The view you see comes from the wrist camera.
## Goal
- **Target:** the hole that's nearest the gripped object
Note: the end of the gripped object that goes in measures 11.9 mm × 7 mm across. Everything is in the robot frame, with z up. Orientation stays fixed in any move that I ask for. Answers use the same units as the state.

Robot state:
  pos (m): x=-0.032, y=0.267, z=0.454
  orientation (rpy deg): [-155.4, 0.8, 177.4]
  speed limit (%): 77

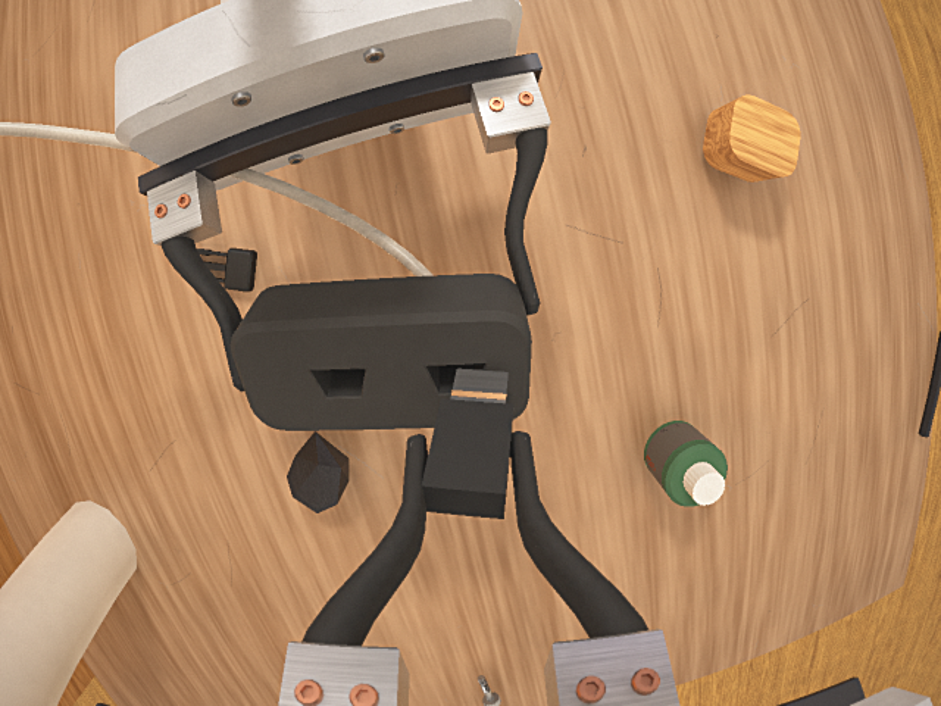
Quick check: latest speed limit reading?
77%
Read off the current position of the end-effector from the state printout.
x=-0.032, y=0.267, z=0.454
